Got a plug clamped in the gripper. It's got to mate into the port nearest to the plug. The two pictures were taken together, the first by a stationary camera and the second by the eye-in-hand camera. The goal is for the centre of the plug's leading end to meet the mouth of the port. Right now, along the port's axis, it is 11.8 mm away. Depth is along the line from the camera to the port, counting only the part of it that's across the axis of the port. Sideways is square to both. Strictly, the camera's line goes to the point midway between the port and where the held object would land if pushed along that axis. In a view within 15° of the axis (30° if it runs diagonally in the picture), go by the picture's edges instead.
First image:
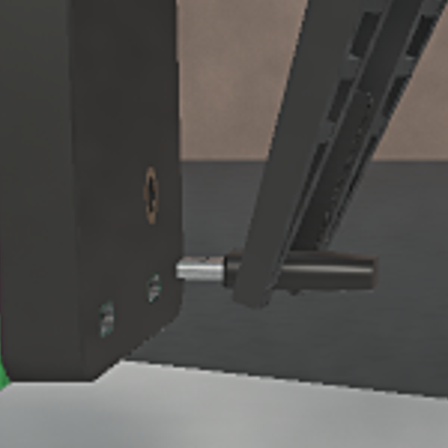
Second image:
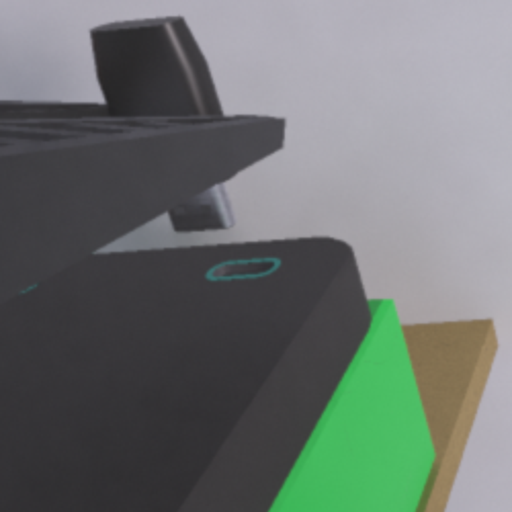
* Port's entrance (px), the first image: (106, 318)
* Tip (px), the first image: (180, 267)
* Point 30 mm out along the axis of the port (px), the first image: (308, 318)
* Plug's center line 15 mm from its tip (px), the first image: (283, 270)
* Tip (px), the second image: (206, 227)
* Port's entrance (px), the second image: (243, 269)
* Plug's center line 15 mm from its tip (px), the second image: (170, 123)
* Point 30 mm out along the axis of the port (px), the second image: (178, 79)
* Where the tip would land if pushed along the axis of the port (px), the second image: (232, 301)
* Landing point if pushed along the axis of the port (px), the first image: (101, 268)
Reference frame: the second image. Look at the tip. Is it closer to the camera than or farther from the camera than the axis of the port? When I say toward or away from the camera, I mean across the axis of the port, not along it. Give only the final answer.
Closer
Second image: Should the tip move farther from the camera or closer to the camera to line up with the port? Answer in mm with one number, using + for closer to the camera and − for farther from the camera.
-8
